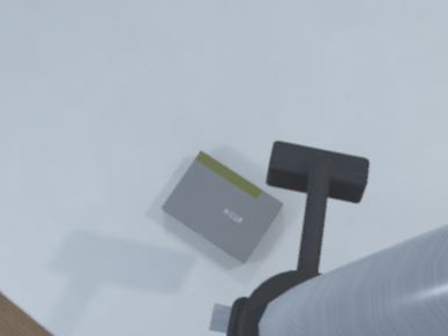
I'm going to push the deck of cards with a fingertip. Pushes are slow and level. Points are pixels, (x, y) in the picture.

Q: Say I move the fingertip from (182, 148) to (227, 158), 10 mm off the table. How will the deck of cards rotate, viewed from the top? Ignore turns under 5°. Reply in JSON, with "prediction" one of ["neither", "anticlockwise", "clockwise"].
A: {"prediction": "clockwise"}
